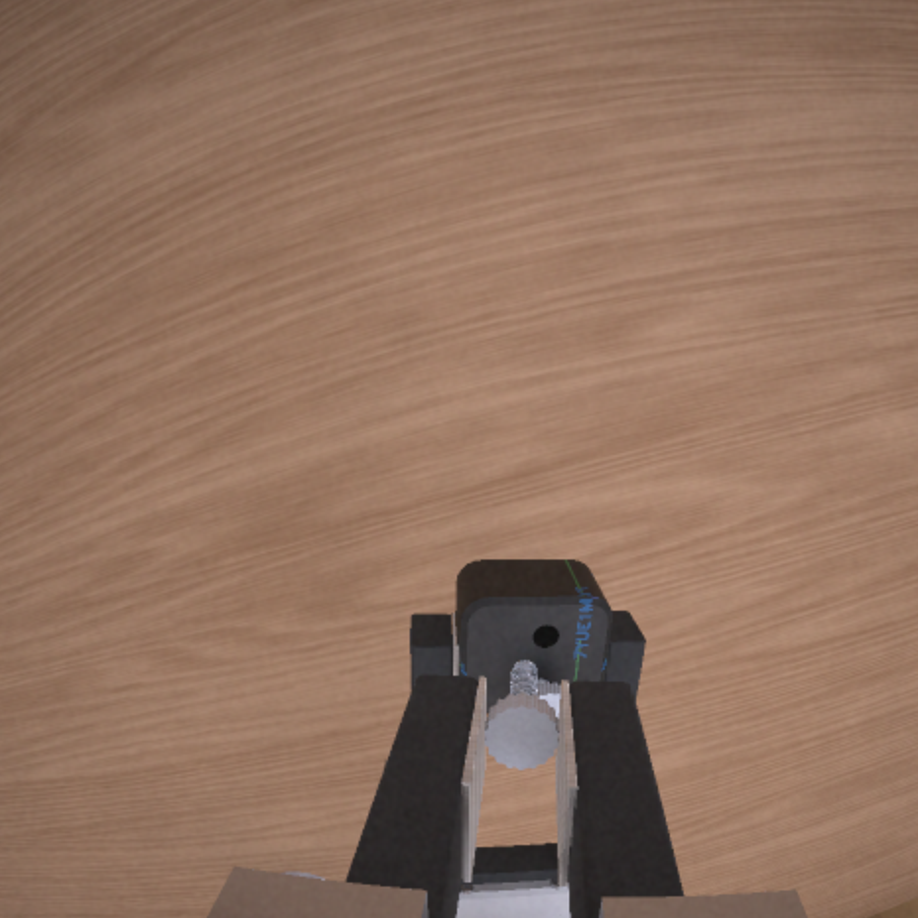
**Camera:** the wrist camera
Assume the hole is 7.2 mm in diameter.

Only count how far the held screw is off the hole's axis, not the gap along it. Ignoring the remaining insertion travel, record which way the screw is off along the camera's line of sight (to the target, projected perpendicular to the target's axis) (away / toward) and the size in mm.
Toward, 10.2 mm

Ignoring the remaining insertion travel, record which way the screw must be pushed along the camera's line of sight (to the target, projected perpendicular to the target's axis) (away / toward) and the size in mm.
Away, 10.2 mm

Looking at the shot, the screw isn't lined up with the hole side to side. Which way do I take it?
Right

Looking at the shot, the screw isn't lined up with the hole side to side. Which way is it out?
Left

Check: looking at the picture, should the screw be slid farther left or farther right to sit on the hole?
Farther right

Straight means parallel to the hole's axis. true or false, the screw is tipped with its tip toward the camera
false

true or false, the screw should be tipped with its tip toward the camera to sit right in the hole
true

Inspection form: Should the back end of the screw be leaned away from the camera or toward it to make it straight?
The back end should be leaned 9° away from the camera.

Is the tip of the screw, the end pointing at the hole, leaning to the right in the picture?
Yes

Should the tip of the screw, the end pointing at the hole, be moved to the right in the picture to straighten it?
No
